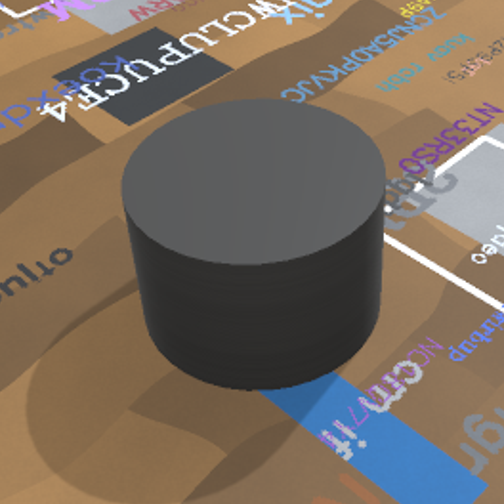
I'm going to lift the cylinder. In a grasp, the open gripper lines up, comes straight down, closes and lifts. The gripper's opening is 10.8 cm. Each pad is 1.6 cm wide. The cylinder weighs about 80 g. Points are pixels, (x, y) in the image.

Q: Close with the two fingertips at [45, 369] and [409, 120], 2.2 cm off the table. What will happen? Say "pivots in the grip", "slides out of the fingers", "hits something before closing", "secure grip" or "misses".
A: secure grip
